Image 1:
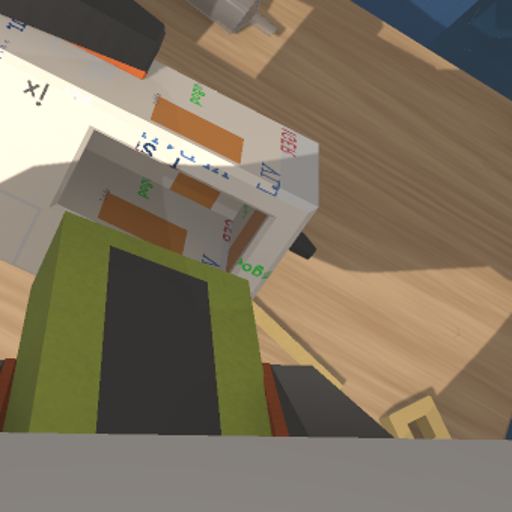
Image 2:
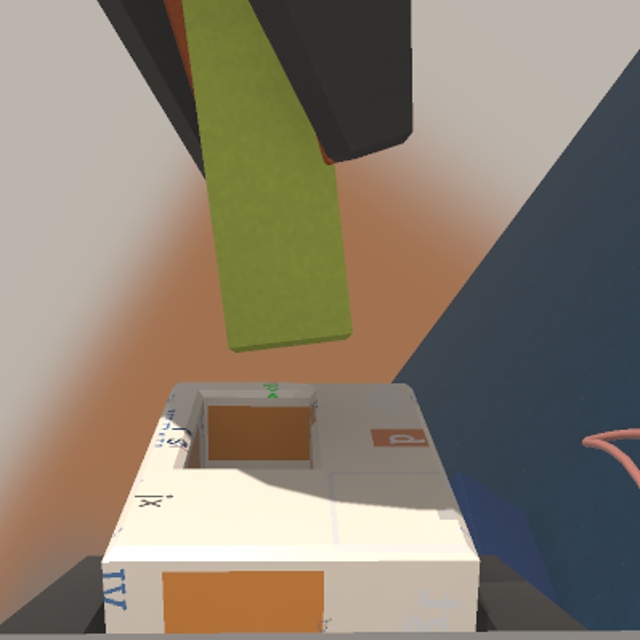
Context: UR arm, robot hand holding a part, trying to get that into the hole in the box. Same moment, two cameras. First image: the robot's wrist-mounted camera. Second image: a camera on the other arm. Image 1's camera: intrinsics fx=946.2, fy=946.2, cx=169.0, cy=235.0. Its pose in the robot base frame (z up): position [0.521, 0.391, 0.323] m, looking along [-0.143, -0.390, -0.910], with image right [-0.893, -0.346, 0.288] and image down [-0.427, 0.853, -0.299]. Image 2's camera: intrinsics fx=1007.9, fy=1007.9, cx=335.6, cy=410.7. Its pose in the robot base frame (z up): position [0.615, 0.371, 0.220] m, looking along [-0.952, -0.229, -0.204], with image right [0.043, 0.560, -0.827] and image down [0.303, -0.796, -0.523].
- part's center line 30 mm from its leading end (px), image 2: [255, 53]
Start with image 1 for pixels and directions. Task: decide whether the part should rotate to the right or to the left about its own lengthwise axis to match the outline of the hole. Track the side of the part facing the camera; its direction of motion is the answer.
right
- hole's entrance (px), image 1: [160, 212]
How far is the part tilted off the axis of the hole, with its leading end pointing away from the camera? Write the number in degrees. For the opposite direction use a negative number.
6
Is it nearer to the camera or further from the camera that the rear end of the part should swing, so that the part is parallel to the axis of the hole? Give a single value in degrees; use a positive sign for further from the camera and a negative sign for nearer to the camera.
6
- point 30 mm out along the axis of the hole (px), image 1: [124, 352]
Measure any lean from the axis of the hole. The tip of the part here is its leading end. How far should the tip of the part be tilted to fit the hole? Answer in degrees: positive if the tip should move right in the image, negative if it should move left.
+7°
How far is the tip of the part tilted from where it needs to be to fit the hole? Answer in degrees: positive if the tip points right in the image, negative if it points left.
-7°
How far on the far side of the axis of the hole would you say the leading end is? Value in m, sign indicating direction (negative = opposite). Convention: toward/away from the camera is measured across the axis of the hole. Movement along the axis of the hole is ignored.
0.004
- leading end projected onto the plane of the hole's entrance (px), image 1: [151, 235]
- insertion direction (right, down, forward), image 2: [-0.02, 0.95, 0.30]
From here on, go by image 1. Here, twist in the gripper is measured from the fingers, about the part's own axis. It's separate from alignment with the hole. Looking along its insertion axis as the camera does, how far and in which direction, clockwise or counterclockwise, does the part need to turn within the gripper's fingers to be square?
It needs to turn 22° counterclockwise in the fingers.
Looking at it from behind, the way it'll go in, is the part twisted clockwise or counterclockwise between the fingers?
clockwise
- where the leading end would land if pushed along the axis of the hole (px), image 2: [288, 423]
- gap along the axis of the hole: 0.011 m
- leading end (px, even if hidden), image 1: [139, 280]
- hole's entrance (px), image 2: [252, 424]
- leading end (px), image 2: [289, 331]
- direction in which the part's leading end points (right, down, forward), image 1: [-0.02, -0.50, 0.87]
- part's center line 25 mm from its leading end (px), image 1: [137, 404]
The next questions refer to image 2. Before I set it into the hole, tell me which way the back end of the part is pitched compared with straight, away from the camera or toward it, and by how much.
Away from the camera by 6°
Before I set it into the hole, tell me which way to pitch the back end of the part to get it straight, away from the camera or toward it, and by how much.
Toward the camera by 6°
